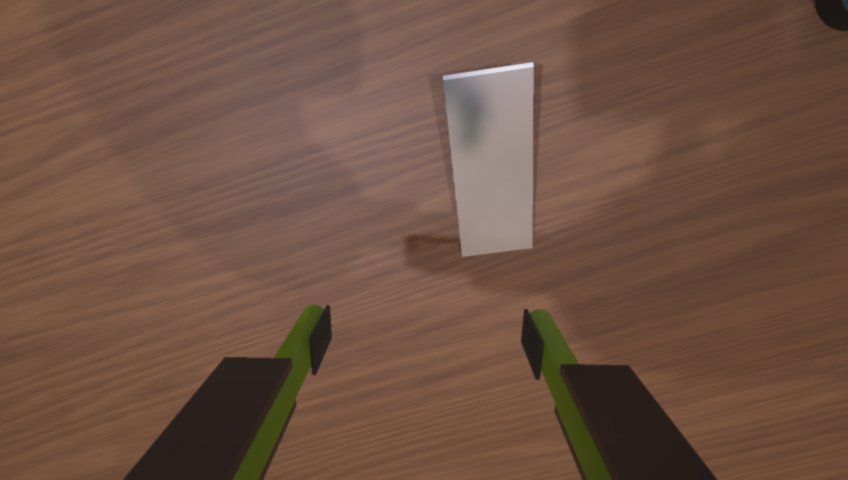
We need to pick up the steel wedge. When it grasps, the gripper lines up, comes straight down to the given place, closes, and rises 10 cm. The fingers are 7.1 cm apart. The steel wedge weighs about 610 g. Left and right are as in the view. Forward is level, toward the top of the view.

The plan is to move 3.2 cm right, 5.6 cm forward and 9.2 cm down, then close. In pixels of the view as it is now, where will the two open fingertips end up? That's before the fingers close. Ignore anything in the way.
[422, 145] and [553, 147]

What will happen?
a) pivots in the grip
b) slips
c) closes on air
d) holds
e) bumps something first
b
